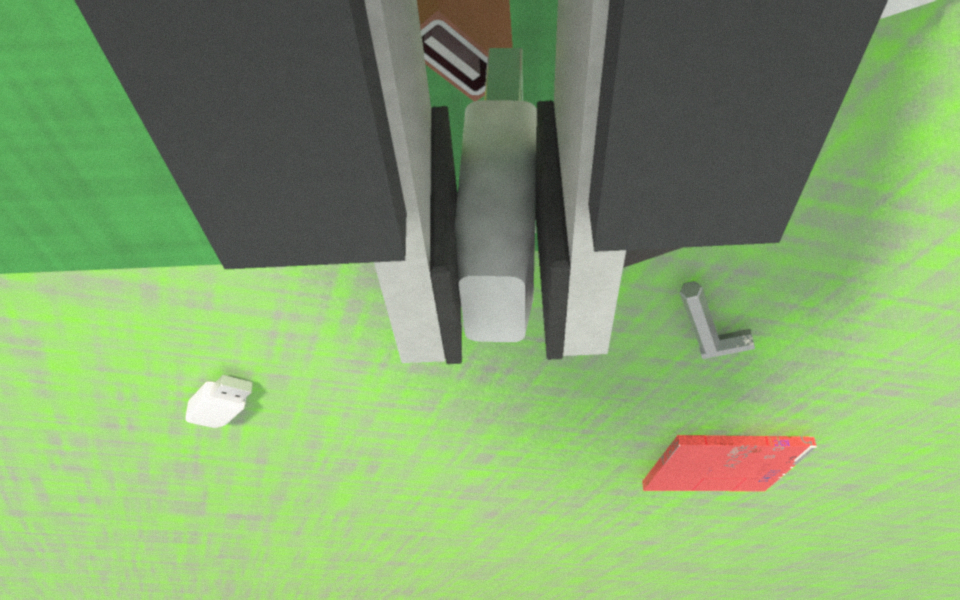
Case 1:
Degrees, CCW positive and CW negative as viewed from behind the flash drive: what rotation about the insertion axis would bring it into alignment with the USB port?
40°
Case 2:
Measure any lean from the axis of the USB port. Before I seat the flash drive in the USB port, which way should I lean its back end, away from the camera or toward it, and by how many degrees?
Away from the camera, by 2 degrees.
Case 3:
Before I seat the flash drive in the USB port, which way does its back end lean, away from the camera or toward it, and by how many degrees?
Toward the camera, by 2 degrees.
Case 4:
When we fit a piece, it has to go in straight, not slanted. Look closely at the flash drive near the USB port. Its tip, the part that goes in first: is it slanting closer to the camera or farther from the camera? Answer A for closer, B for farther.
B
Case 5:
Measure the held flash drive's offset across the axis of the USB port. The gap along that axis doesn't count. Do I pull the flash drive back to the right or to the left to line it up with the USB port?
left
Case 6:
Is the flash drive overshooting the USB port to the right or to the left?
right
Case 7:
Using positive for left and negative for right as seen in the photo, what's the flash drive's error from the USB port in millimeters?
-7 mm
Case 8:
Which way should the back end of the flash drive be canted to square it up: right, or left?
It should be canted right.
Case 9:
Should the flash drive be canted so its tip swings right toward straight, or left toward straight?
Left
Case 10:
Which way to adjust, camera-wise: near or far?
Near.
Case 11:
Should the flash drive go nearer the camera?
Yes
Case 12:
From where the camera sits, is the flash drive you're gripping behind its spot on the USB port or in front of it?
Behind
